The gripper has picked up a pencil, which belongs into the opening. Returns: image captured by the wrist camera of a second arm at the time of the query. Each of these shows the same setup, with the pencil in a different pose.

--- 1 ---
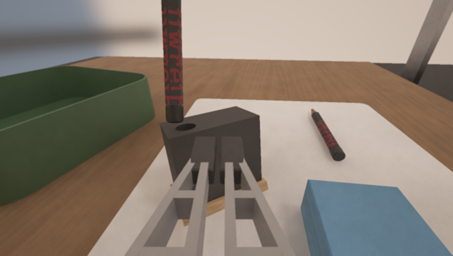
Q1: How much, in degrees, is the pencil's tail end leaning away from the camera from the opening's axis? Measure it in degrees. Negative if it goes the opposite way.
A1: 6
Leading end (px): [175, 121]
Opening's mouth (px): [185, 126]
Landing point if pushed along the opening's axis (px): [176, 127]
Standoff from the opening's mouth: 4 mm

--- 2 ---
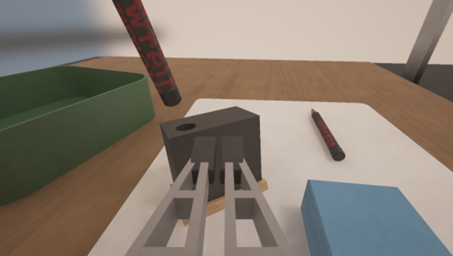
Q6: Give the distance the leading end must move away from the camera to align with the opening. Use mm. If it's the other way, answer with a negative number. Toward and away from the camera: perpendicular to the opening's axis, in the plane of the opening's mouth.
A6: 1
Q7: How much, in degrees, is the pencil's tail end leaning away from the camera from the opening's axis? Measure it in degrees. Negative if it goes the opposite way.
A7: -20
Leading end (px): [173, 102]
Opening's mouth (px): [185, 126]
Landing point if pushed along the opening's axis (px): [178, 128]
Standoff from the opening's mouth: 16 mm
